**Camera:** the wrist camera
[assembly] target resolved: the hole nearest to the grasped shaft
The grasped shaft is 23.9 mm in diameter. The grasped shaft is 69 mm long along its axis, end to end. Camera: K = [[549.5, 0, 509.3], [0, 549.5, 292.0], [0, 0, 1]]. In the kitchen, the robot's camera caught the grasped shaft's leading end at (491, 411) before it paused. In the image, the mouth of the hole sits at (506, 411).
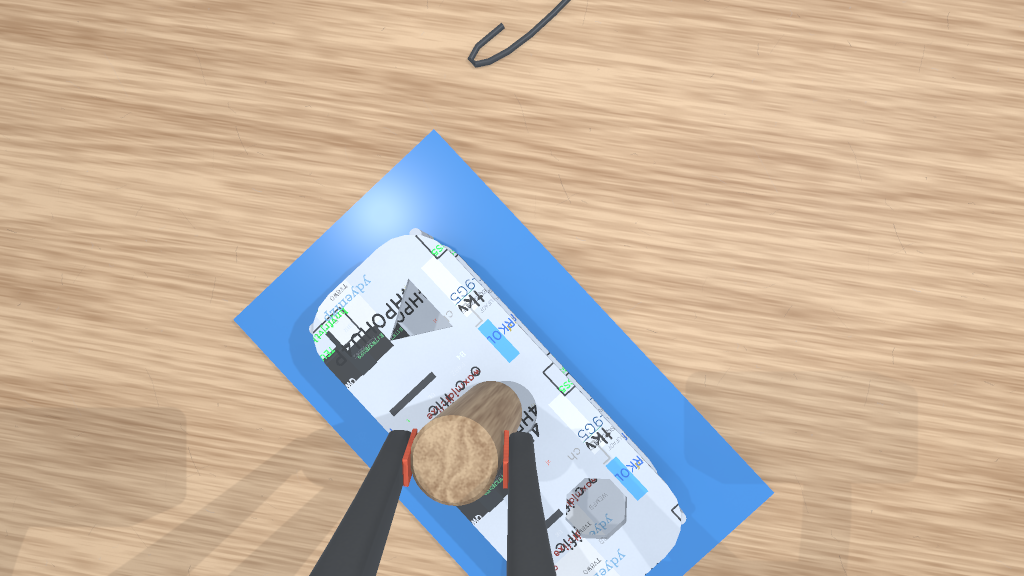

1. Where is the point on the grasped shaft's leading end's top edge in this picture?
(492, 383)
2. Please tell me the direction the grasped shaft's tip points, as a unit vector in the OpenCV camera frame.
[0.12, 0.02, 0.99]
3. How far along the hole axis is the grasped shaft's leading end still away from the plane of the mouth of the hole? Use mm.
Can't tell exactly when looking along the axis: roughly 0 to 16 mm. A look from the side would settle it.
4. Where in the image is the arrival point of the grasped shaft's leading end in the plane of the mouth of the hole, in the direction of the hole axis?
(492, 409)
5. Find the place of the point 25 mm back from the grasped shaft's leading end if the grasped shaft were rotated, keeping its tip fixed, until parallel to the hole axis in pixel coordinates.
(487, 427)
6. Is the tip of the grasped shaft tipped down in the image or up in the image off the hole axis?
Down
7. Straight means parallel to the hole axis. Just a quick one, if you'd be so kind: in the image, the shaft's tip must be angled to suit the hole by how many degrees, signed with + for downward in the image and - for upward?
-2°
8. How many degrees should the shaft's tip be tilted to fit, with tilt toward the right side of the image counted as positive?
-5°
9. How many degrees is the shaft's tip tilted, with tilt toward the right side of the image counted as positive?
5°
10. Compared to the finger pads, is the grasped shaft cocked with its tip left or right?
Right
